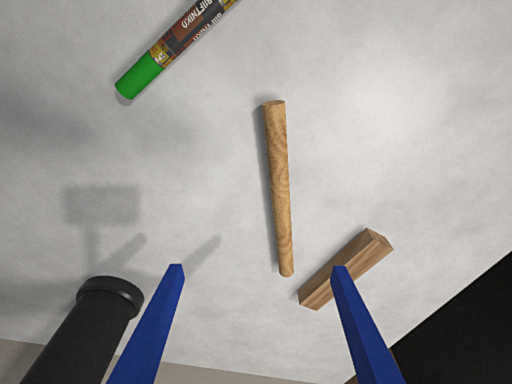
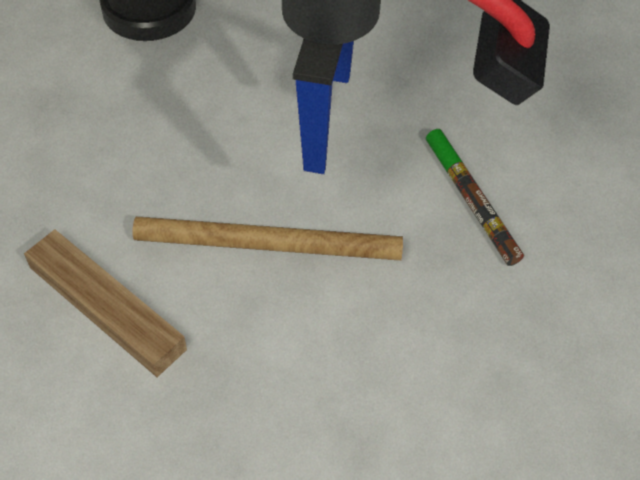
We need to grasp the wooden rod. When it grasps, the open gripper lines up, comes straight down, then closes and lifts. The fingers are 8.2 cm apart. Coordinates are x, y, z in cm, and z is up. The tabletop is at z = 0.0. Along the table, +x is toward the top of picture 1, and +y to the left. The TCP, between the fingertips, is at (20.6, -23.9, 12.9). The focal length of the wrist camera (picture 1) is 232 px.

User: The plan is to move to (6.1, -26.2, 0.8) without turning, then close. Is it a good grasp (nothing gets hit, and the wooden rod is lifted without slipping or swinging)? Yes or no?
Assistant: Yes
